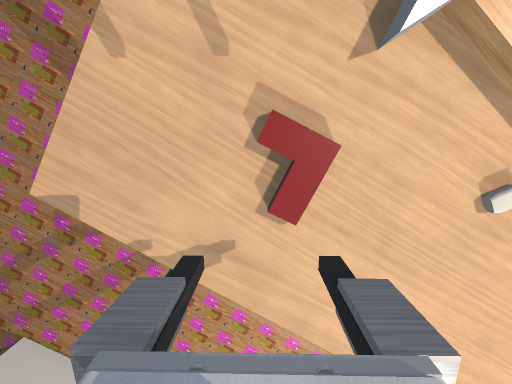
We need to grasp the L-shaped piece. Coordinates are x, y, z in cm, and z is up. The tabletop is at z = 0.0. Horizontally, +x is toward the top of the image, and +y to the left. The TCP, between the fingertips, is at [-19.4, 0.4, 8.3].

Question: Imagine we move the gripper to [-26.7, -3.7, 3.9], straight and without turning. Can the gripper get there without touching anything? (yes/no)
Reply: yes

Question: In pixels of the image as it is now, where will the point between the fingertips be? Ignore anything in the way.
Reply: [305, 309]

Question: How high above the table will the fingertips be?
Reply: 3.9 cm

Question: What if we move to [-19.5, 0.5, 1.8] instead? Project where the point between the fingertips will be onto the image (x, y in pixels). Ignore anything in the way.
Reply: [258, 225]
